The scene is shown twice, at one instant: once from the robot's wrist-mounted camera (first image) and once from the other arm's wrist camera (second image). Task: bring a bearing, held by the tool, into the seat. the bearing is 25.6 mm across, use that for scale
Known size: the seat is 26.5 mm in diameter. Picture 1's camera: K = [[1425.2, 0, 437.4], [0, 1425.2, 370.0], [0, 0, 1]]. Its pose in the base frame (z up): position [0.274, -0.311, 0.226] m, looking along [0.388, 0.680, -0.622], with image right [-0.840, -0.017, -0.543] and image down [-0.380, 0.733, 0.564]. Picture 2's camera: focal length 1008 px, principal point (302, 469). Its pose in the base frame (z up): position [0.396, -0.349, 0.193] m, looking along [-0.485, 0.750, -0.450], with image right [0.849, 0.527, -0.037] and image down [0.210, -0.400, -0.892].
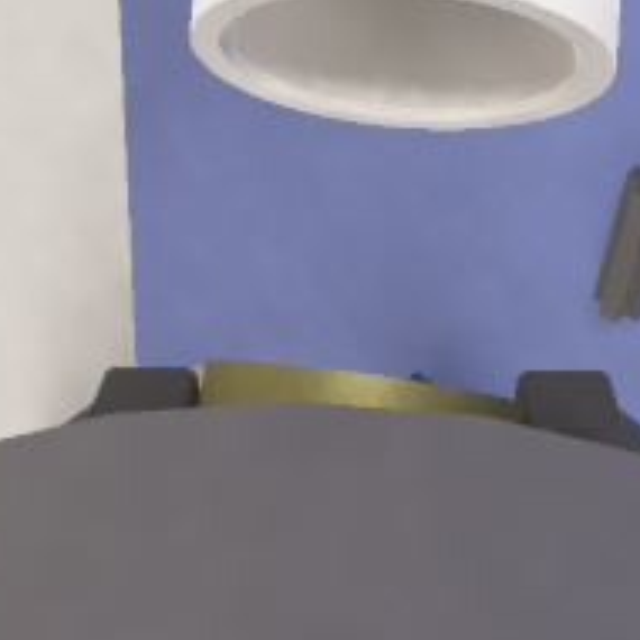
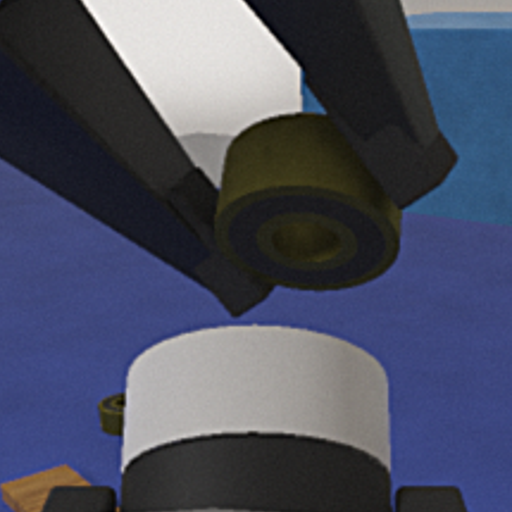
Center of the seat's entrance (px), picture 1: (403, 63)
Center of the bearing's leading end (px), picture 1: (366, 383)
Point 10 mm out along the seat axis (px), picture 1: (393, 190)
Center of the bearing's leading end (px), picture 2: (306, 242)
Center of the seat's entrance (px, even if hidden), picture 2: (258, 387)
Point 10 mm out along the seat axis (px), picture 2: (259, 317)
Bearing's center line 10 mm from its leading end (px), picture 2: (313, 182)
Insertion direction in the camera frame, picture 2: [0.01, 0.94, -0.35]
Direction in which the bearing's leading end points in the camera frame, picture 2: [-0.09, 0.93, -0.35]
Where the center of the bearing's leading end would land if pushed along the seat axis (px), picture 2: (308, 401)
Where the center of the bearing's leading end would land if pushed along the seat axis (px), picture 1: (388, 94)

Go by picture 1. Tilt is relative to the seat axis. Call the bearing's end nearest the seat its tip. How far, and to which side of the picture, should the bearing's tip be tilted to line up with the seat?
3.6° to the left

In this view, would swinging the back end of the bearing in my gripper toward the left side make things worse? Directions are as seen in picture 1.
Yes

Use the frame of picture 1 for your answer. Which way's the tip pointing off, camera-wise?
Toward the camera.

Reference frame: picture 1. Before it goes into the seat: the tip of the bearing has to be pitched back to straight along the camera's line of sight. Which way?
Away from the lens

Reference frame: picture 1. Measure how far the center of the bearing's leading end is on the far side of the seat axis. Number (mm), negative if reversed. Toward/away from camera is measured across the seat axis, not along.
+7.5

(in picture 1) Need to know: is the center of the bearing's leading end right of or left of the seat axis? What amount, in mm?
Left, 1.0 mm

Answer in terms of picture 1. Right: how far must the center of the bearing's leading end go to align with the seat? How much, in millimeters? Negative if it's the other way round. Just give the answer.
+1.0
